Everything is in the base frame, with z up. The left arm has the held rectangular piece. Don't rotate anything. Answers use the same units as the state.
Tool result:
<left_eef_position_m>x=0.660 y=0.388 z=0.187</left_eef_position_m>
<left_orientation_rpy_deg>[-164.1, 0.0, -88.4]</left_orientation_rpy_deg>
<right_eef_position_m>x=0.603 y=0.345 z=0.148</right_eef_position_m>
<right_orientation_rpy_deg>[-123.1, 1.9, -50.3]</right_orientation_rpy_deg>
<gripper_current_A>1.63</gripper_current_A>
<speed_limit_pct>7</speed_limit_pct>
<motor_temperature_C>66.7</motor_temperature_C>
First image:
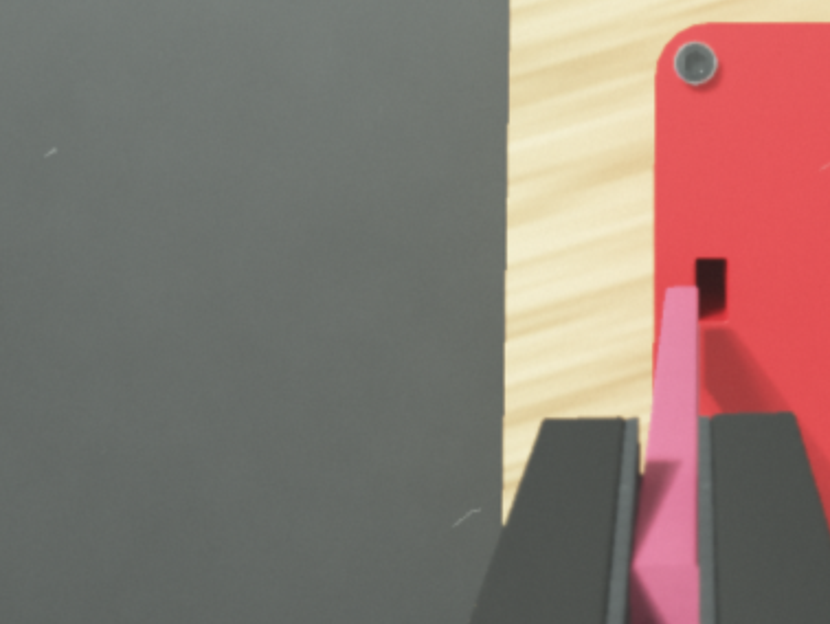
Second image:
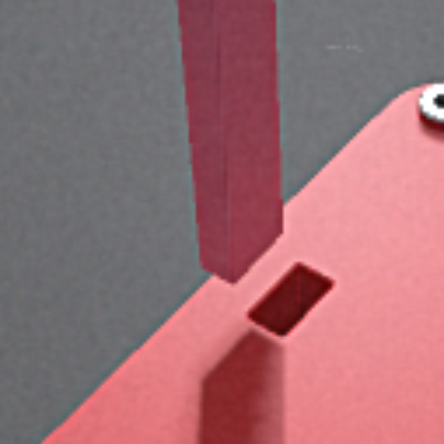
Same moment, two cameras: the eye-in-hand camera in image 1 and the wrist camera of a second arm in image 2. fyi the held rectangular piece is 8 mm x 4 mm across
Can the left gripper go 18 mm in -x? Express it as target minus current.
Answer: x=-0.018 y=0.000 z=0.000
